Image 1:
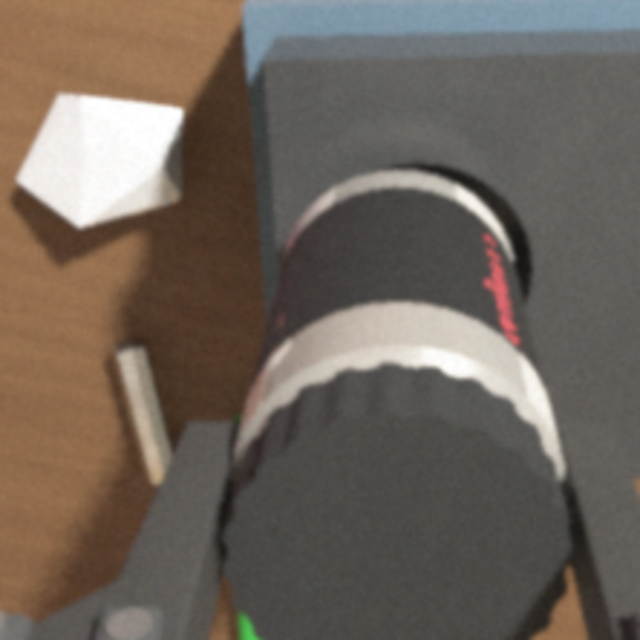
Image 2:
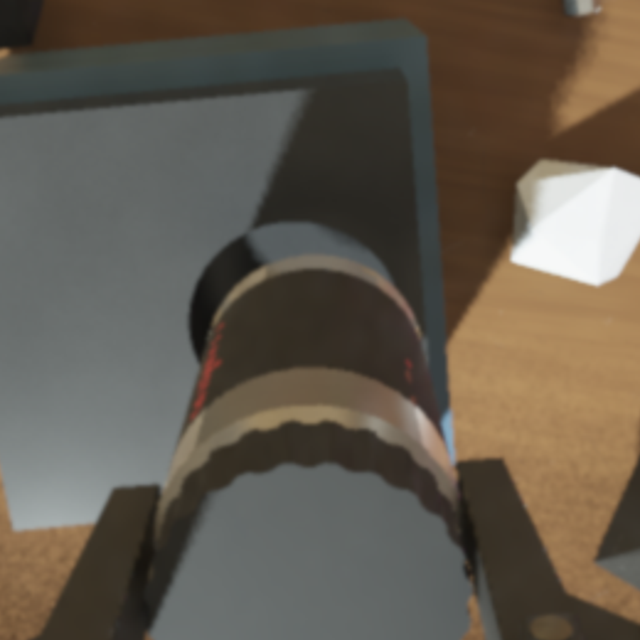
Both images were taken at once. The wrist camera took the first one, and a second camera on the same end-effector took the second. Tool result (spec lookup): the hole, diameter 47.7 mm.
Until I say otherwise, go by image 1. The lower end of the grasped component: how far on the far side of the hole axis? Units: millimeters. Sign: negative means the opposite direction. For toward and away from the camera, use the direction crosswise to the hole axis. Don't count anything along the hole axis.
-3
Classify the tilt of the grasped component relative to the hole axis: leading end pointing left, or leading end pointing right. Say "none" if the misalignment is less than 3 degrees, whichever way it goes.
none
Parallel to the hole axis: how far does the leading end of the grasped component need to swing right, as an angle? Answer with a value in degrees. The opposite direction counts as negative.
0
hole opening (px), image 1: (417, 272)
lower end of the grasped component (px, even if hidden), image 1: (397, 276)
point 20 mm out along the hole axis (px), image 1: (419, 315)
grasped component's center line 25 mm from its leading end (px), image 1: (397, 334)
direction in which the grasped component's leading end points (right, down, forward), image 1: [0.00, -0.39, 0.92]
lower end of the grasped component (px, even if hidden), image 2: (315, 353)
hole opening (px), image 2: (295, 324)
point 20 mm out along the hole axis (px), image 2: (293, 360)
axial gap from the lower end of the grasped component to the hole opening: 9 mm
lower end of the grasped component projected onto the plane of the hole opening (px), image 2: (315, 336)
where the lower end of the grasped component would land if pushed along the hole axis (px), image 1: (397, 258)
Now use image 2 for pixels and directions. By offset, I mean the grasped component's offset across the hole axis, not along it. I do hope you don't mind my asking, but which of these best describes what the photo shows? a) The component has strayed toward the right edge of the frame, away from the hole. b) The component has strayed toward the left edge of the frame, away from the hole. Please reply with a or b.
a
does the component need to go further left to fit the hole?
yes
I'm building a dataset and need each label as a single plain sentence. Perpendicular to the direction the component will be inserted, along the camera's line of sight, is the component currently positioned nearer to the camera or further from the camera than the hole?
It is positioned further from the camera.
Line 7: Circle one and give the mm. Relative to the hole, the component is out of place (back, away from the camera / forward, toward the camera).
Back, away from the camera, 3 mm
